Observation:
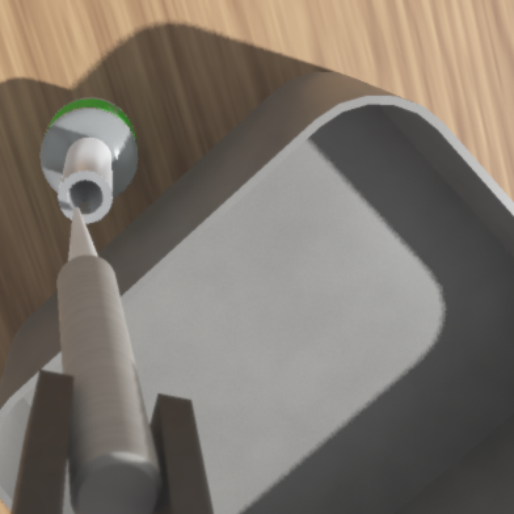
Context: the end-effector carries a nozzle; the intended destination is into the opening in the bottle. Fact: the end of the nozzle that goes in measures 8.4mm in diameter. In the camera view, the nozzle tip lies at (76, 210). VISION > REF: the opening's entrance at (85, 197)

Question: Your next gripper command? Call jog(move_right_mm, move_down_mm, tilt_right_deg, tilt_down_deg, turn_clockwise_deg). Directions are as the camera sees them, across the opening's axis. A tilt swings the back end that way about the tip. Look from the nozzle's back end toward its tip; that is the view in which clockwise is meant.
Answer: jog(2.4, -3.1, -4, -3, 0)

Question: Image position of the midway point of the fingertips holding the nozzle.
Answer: (108, 412)

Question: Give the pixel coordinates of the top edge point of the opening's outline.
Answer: (85, 179)

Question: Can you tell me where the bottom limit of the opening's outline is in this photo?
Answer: (85, 214)

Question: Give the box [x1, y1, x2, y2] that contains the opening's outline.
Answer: [67, 179, 103, 214]

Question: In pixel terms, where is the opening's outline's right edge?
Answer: (103, 197)

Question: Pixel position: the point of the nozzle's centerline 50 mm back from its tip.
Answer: (86, 284)

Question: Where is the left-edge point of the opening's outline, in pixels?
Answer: (67, 197)

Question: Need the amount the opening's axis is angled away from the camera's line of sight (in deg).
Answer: 14°

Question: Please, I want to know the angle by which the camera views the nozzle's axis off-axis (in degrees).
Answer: 18°

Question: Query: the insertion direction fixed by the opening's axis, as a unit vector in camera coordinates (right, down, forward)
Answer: [-0.04, -0.20, 0.98]

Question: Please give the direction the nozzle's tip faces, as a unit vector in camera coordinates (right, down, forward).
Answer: [-0.11, -0.25, 0.96]

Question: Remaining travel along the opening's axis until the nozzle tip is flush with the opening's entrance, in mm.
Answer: Unclear when looking along the axis: roughly 0 to 12 mm. A side view would settle it.

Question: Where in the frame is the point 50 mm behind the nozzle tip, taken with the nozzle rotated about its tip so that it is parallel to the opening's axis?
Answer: (67, 272)
